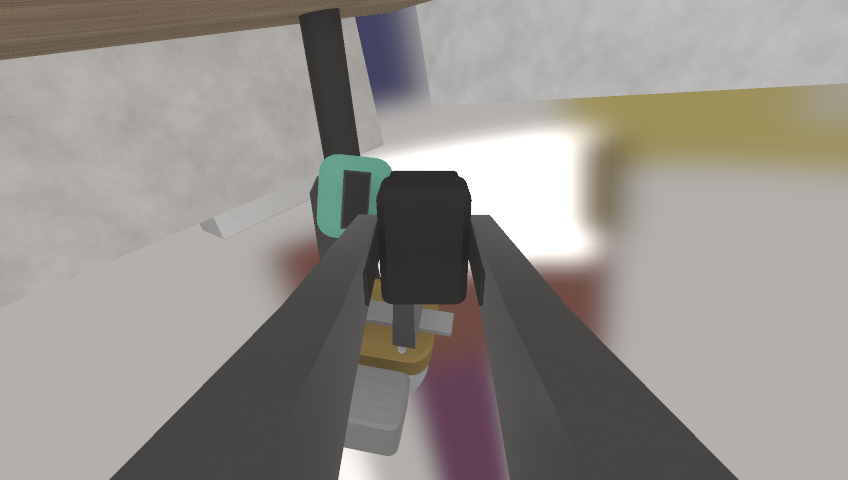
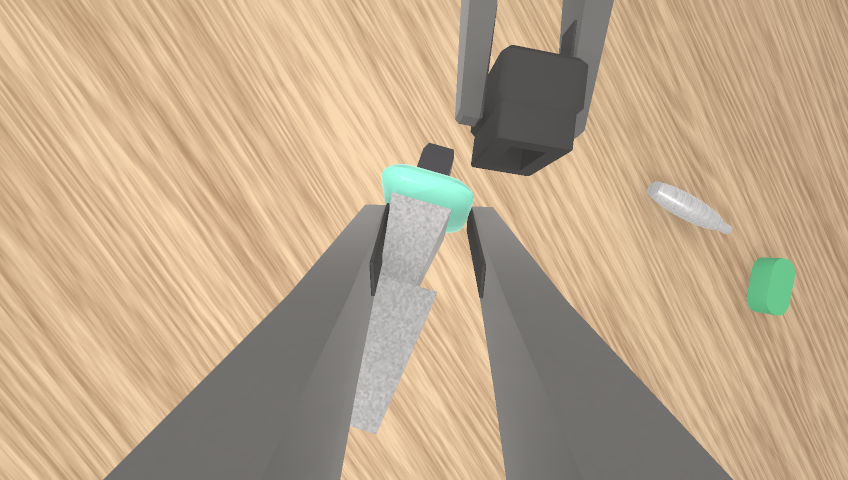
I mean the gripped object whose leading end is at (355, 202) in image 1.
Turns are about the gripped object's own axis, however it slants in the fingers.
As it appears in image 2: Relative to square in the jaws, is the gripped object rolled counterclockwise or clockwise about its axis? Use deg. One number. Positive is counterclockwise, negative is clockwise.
-2
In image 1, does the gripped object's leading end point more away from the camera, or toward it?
Toward
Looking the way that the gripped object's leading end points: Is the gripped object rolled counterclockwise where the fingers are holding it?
No
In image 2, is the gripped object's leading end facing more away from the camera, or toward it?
Away
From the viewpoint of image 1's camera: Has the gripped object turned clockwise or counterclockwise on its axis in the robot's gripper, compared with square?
Counterclockwise
